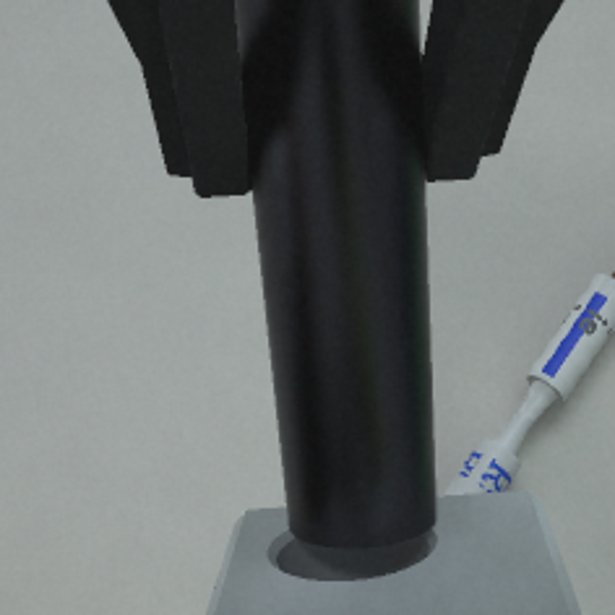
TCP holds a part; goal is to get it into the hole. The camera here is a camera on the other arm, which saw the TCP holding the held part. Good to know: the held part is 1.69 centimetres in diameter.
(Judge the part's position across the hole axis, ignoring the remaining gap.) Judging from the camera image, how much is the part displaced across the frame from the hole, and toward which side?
1.4 mm toward the right
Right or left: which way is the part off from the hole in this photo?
It's off to the right.
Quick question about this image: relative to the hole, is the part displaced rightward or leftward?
It's displaced rightward.
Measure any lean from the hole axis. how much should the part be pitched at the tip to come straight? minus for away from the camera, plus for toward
-2°
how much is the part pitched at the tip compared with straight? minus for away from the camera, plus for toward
+2°
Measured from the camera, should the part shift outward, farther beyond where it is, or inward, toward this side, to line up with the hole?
Inward
